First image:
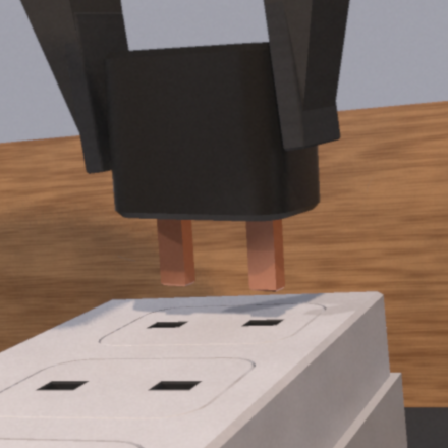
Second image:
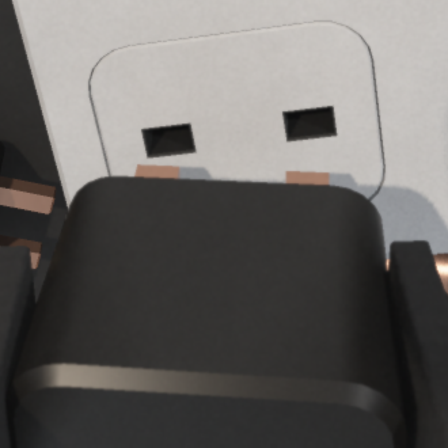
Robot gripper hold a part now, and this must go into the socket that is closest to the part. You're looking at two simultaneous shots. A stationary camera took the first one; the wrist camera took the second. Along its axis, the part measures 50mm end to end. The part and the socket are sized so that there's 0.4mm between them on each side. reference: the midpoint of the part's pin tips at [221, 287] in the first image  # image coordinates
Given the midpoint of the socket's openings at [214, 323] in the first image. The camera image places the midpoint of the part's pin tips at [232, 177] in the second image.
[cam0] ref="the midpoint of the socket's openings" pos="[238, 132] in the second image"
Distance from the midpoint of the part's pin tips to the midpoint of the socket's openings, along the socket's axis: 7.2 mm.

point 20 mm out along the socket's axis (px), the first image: [203, 230]
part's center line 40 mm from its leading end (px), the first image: [210, 96]
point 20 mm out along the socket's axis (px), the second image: [238, 215]
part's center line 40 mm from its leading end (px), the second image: [209, 396]
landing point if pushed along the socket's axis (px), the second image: [233, 149]
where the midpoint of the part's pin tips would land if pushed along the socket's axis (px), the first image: [225, 320]
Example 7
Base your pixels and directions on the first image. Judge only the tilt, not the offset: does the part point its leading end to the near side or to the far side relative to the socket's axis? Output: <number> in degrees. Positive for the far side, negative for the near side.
1
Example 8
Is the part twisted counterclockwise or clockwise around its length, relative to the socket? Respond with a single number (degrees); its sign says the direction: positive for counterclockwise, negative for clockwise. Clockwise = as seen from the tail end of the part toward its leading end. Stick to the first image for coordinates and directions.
-9
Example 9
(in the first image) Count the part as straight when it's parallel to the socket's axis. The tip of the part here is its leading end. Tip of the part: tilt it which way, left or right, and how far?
3° to the right
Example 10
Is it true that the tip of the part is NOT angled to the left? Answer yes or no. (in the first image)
no
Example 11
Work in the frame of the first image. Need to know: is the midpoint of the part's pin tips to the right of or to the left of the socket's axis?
right
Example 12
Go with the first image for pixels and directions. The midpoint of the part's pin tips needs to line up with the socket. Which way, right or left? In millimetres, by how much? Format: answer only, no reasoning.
left, 2.4 mm
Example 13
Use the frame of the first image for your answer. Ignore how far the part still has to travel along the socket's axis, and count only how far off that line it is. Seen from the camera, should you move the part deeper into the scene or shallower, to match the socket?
Shallower
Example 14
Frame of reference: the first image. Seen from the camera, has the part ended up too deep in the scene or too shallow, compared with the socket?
Too deep
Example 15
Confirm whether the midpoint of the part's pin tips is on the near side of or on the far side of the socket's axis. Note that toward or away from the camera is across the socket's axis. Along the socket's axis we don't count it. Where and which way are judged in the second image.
far side
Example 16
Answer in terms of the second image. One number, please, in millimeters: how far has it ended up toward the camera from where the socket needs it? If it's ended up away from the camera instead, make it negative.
-3.2 mm
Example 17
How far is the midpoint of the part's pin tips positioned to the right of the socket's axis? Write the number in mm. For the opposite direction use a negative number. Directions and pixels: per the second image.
-0.9
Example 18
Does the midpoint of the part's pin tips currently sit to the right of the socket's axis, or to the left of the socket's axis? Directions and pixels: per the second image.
left
